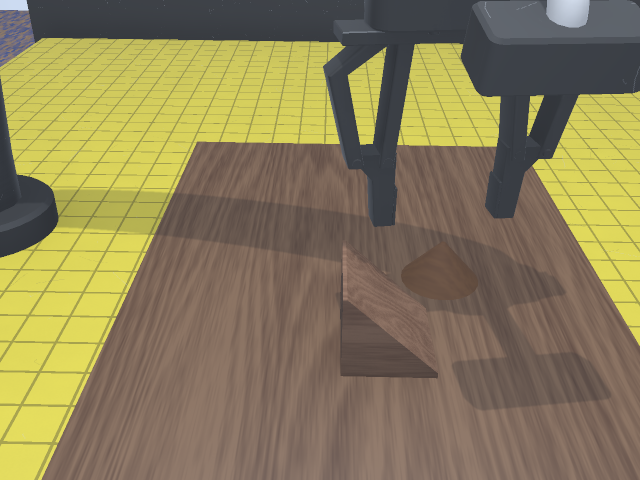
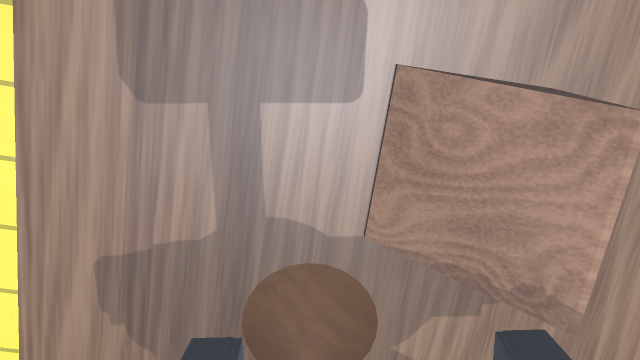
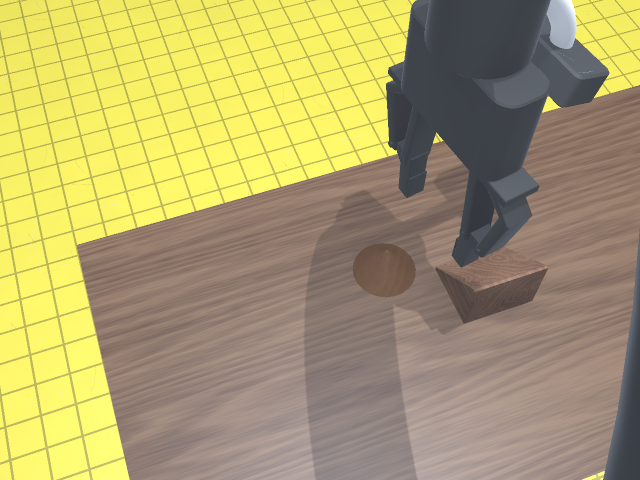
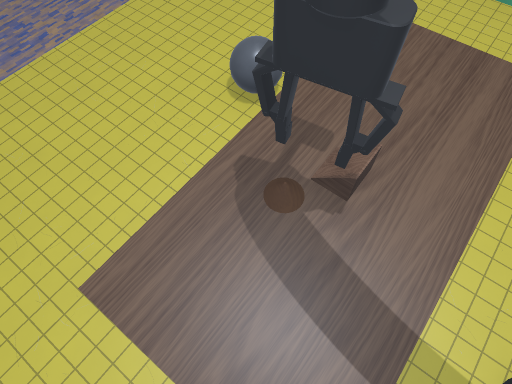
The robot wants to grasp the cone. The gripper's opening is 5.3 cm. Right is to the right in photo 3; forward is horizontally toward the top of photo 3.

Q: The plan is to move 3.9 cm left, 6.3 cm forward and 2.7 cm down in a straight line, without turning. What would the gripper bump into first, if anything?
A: Nothing
